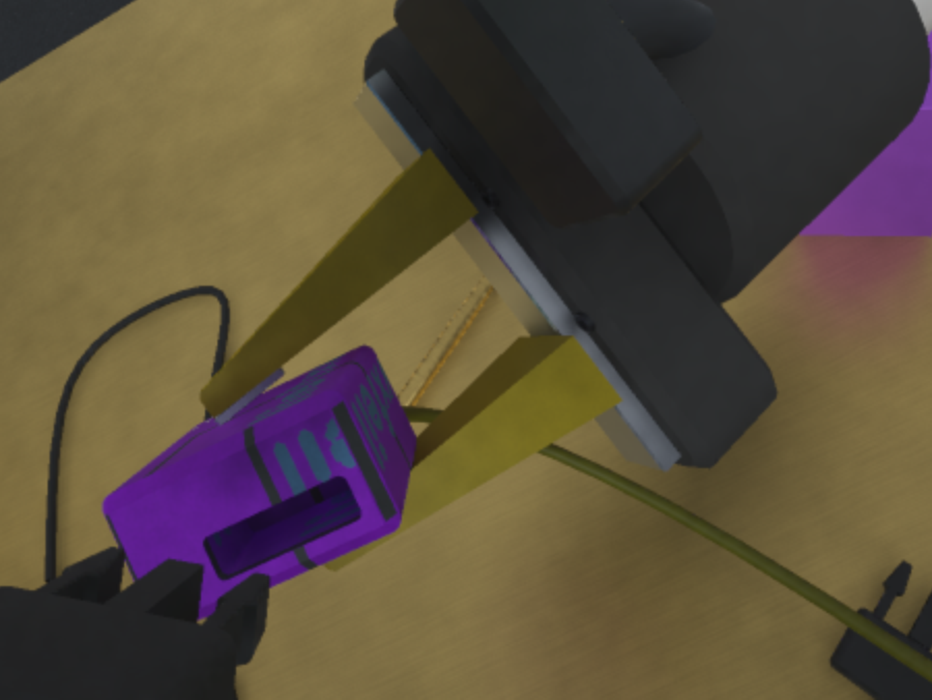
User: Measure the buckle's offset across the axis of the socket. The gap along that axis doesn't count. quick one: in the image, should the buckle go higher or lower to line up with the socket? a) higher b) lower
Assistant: b
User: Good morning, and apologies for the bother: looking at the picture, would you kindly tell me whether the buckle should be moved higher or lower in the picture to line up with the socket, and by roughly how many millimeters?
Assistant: Lower, by 1.4 mm
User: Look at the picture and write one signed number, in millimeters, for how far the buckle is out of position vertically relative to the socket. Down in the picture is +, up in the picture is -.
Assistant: -1.4 mm
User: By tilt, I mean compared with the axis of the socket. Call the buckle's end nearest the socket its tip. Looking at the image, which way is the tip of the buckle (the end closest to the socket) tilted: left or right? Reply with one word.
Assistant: right
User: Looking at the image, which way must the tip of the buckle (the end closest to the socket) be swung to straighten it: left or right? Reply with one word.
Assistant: left
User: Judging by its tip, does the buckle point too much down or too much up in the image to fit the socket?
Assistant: down
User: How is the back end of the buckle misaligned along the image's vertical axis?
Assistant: Tilted up
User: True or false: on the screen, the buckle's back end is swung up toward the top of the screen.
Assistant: True
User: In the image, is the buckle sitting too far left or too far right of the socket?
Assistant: Left
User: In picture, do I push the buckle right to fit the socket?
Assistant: Yes
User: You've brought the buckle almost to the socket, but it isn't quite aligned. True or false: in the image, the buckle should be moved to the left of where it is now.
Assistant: False
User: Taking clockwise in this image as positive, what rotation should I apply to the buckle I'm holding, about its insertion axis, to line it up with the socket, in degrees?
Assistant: -30.7°
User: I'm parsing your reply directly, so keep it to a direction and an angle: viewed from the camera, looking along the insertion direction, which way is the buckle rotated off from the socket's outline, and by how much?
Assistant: clockwise 30.7°
